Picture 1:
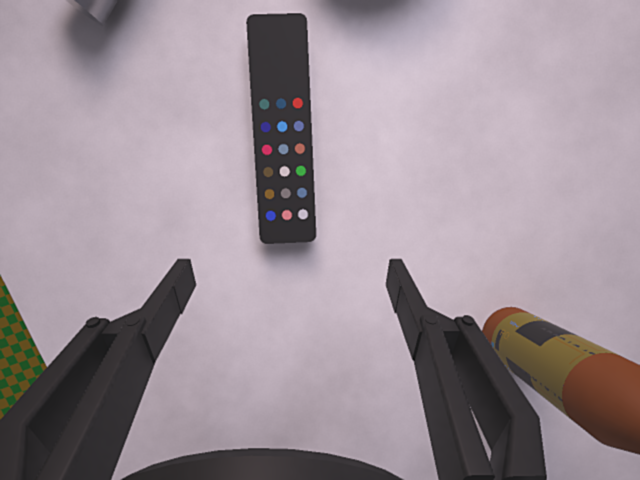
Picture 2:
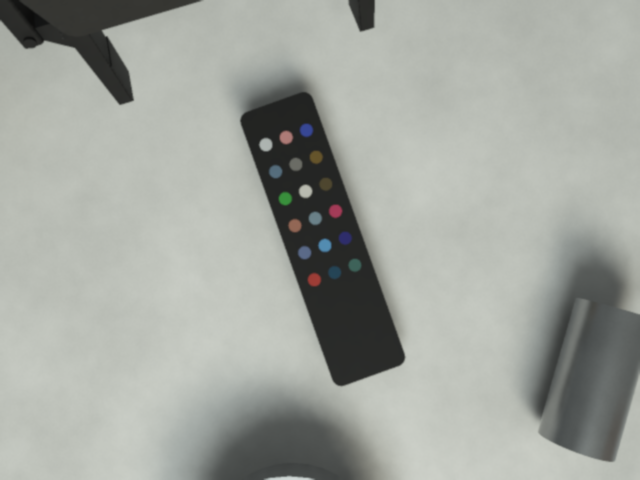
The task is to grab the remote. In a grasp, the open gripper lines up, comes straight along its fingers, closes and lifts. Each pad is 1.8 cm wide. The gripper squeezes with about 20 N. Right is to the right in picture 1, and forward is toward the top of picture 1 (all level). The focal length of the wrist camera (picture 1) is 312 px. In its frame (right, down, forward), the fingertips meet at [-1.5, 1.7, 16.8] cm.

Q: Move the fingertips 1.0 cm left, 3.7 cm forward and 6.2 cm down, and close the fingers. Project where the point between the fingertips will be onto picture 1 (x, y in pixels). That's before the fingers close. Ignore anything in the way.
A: [282, 204]

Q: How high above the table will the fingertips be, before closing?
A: 2.4 cm

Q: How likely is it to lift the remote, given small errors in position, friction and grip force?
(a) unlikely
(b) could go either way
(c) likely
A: a

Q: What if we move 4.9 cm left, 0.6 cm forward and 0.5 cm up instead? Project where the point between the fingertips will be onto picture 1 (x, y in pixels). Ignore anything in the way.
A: [196, 263]
